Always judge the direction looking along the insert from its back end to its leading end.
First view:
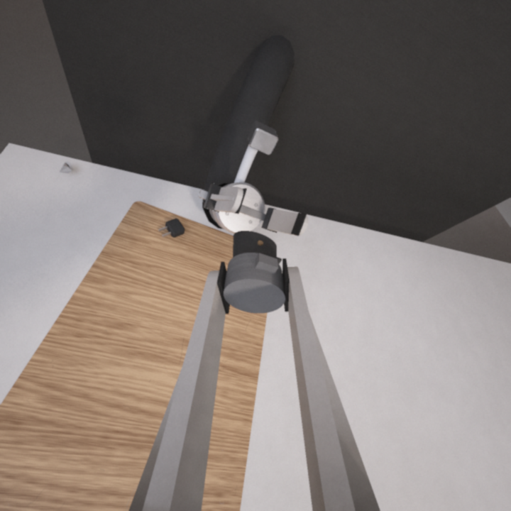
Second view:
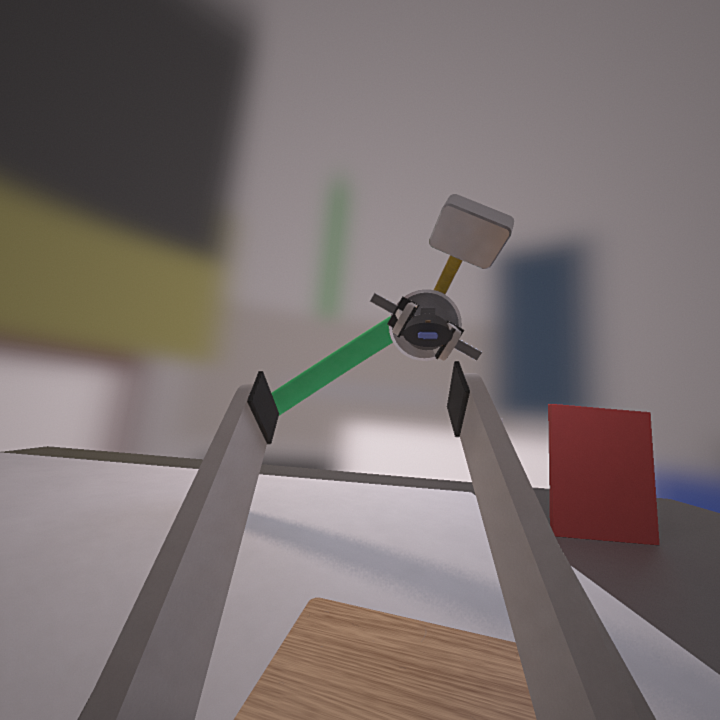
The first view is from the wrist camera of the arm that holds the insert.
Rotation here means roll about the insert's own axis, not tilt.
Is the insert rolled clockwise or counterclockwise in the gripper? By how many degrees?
clockwise, 27 degrees

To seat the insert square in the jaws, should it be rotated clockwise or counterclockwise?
counterclockwise
